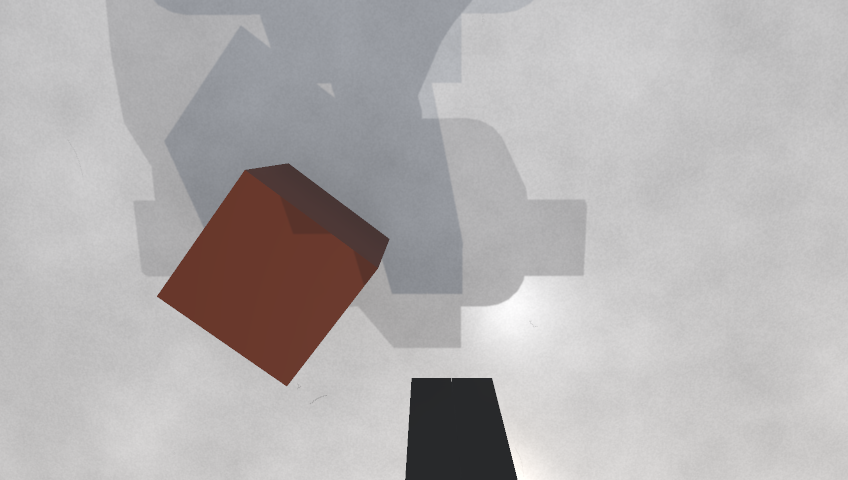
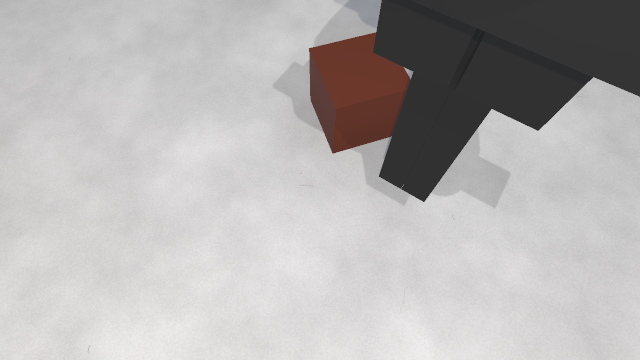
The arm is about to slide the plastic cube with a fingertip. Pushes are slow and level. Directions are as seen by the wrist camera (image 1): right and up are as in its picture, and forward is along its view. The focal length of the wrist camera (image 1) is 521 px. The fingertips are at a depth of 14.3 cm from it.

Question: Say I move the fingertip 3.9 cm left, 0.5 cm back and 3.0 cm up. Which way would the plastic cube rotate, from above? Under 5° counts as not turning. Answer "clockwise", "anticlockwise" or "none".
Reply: none
